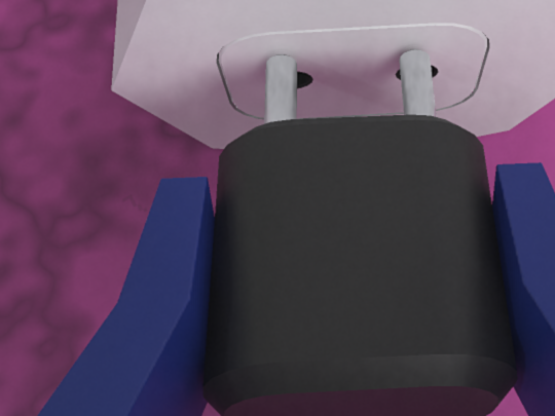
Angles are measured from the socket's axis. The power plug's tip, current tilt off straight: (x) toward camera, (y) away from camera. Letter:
y
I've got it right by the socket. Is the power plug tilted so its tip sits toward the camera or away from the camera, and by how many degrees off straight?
Tip away from the camera, 11°
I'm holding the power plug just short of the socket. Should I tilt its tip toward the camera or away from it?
Toward the camera.
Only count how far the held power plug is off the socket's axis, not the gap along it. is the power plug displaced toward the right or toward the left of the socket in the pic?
toward the left
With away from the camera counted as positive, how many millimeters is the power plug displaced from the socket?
-8 mm
